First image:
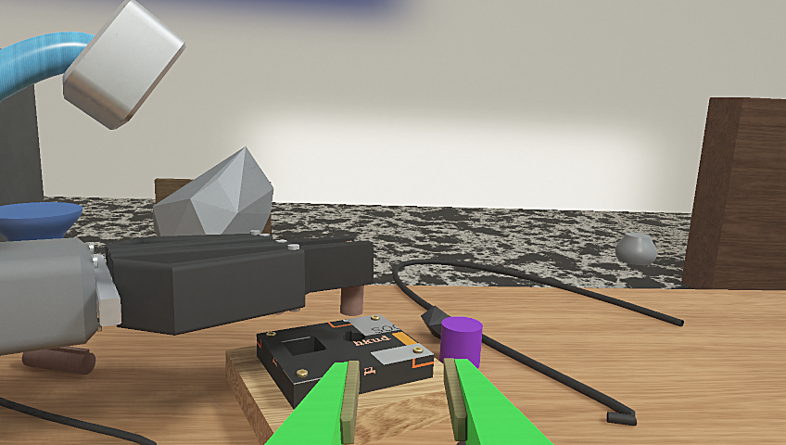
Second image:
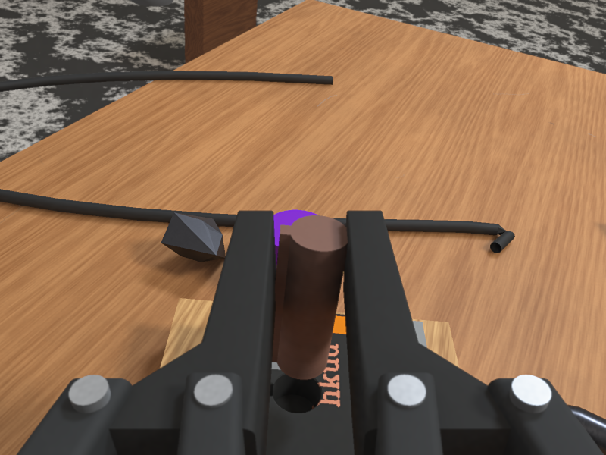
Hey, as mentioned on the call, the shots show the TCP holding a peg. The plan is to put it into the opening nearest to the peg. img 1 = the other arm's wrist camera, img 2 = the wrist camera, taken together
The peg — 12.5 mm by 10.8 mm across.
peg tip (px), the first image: (351, 312)
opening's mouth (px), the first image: (353, 336)
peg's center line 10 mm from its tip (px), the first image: (352, 292)
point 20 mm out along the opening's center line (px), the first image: (354, 297)
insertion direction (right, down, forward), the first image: [-0.04, 0.98, 0.21]
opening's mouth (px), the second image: (296, 391)
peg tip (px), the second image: (301, 359)
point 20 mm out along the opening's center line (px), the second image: (306, 331)
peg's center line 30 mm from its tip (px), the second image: (317, 247)
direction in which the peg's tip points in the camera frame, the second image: [-0.11, 0.80, 0.58]
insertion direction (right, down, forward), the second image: [-0.11, 0.79, 0.61]
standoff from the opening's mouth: 12.9 mm
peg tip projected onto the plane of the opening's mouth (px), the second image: (296, 396)
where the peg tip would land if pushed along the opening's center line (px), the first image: (350, 337)
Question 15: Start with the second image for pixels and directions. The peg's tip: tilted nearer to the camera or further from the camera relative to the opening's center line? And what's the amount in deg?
nearer, 2°
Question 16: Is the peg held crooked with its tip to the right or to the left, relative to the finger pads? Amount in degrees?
left, 6°
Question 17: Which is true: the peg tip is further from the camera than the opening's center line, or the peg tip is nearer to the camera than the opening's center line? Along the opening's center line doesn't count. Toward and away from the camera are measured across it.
nearer
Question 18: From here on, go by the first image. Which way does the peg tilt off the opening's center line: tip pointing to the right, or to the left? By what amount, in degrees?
left, 1°
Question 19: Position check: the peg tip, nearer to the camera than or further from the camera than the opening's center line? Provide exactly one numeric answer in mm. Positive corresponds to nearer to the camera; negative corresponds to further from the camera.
0.5
